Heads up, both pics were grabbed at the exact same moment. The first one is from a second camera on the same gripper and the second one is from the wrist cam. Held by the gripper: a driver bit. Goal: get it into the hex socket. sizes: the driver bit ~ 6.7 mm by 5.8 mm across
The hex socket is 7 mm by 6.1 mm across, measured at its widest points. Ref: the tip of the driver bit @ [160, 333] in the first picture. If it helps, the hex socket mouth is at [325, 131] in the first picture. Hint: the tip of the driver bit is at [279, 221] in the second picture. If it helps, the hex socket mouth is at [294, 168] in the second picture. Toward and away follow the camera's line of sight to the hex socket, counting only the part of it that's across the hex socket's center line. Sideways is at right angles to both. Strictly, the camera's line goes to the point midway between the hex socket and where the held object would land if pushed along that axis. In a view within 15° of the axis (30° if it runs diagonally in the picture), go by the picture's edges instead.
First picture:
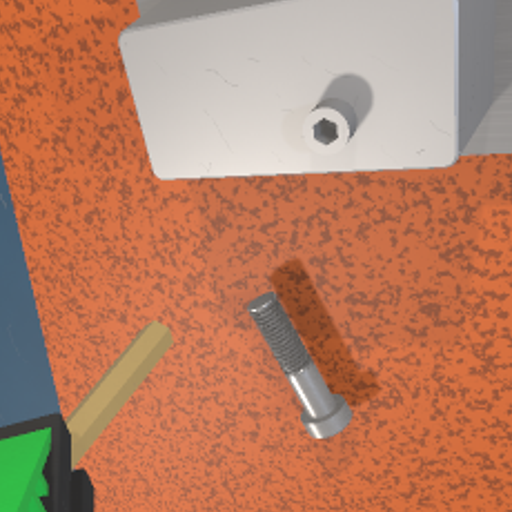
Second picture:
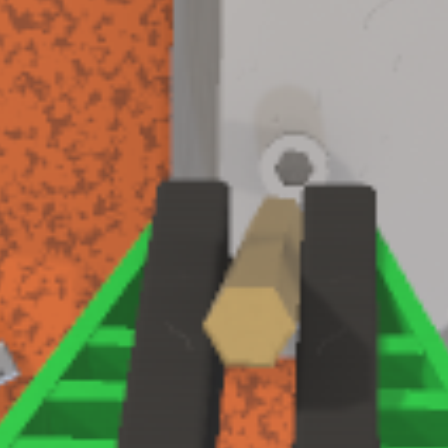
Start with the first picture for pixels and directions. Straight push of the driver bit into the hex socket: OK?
Yes. It's lined up and straight, so guide it straight in.
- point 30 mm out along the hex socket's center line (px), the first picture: [275, 192]
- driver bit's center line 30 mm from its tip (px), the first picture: [76, 434]
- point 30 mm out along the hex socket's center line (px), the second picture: [290, 183]
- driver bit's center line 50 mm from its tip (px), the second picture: [260, 288]
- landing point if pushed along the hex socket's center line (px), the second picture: [293, 168]
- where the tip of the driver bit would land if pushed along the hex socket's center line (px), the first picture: [325, 132]
